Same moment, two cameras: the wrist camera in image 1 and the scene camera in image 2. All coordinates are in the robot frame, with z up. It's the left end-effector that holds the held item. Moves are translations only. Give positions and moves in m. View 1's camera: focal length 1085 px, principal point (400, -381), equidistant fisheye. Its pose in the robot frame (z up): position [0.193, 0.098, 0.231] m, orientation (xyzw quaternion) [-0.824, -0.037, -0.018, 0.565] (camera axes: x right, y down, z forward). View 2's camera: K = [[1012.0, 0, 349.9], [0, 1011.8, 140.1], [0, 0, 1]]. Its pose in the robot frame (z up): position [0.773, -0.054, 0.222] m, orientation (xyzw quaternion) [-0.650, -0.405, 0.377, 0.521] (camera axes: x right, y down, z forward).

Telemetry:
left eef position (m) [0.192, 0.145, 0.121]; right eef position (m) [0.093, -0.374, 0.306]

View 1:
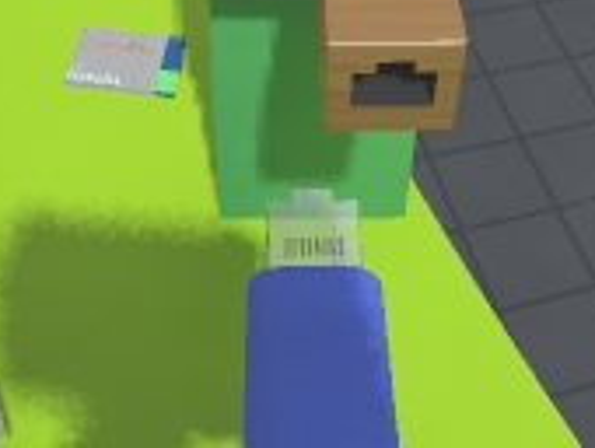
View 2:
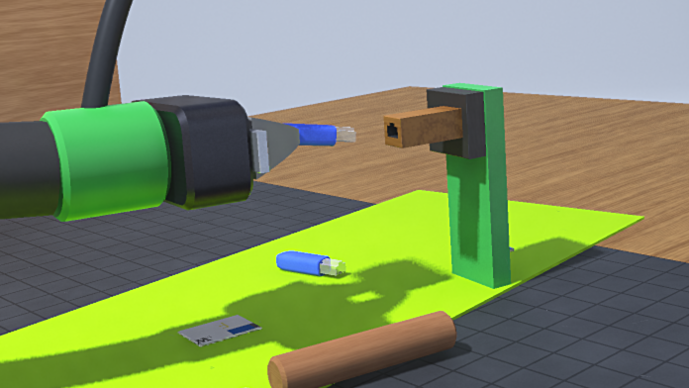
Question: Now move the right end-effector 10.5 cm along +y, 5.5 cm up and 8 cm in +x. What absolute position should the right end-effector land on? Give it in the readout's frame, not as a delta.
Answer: [0.173, -0.269, 0.361]
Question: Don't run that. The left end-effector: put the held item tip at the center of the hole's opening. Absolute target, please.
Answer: [0.201, 0.169, 0.122]
